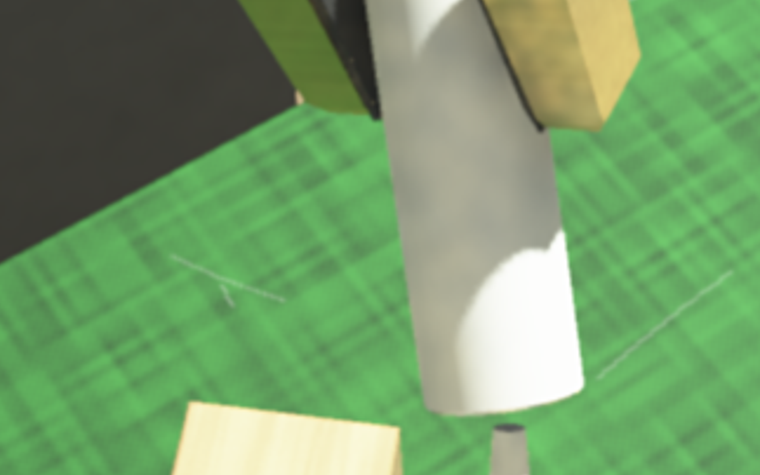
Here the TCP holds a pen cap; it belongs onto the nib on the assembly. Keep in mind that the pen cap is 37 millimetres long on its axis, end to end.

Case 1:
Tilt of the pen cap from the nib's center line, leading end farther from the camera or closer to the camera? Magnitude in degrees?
5 deg closer
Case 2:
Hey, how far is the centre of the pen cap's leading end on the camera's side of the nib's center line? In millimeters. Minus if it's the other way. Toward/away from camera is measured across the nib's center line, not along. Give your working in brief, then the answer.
Leading end at (504, 398), nib at (509, 427)
Gap along the axis ≈ 1.8 mm
Pushed straight on, it lands at (504, 421)
Its miss has a component of 5.8 px farther from the camera
Scale that way ≈ 3.72 px/mm
Offset = 5.8 / 3.72 = 1.6 mm
So: -1.6
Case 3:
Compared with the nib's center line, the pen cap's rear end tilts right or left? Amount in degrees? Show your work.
Leading end at (504, 398)
20 mm back along its center line: (466, 129)
If it were straight, that would be at (503, 128)
The difference has a component of 36.4 px left
At about 13.89 px/mm, that's 36.4 / 13.89 = 2.6 mm
Its rear end leans asin(2.6 / 20) = 7° that way, so its leading end points right
So: 7 deg left
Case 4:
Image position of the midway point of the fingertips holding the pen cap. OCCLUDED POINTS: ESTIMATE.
(474, 96)
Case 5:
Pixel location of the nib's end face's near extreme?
(509, 432)
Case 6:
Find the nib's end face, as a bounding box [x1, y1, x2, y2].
[493, 423, 525, 432]
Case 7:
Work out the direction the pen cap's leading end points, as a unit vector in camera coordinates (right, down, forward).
[0.13, 0.98, 0.15]
